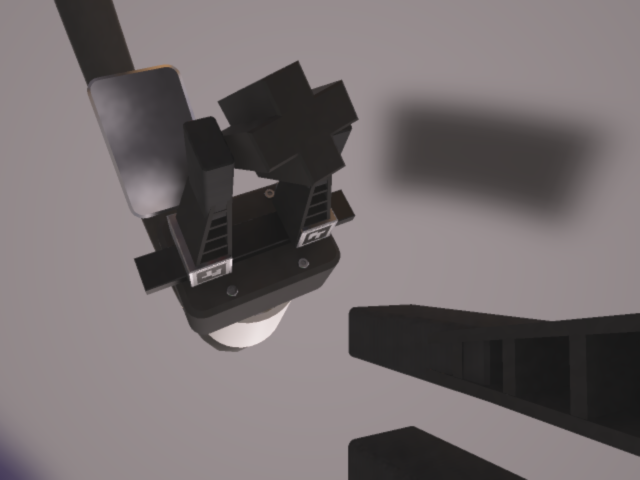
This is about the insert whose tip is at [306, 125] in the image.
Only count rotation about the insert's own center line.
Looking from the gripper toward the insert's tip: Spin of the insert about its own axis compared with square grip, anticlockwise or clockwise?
clockwise
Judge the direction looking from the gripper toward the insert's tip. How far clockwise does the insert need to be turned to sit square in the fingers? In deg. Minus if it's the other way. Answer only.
-13.3
